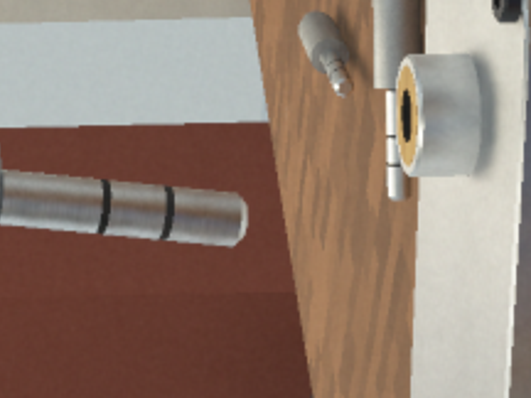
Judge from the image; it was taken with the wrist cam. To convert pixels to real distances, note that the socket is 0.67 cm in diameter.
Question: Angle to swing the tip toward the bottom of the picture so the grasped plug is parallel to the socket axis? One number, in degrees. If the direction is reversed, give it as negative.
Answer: -7
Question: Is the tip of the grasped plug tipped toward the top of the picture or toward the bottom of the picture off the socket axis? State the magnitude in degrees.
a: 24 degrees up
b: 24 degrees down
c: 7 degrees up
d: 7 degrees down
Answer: d
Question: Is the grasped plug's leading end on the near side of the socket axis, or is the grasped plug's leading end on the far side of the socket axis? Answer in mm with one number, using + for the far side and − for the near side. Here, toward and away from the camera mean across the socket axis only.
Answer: -10.2
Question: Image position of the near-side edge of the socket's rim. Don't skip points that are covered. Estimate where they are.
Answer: (412, 114)
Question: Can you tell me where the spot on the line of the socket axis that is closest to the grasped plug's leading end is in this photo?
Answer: (230, 119)
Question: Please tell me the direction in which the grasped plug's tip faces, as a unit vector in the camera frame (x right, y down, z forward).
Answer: [0.99, 0.10, 0.11]
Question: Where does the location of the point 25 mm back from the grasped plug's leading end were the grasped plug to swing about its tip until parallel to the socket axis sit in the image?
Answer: (30, 225)
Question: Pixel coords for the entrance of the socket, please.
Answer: (407, 115)
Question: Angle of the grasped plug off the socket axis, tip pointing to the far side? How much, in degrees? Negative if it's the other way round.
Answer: +9
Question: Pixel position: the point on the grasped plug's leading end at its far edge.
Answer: (237, 219)
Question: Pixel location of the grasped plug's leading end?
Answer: (242, 220)
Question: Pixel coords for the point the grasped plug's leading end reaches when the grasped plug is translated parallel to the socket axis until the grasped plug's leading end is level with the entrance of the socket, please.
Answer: (427, 216)
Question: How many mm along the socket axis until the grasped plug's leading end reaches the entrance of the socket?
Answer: 21.6 mm
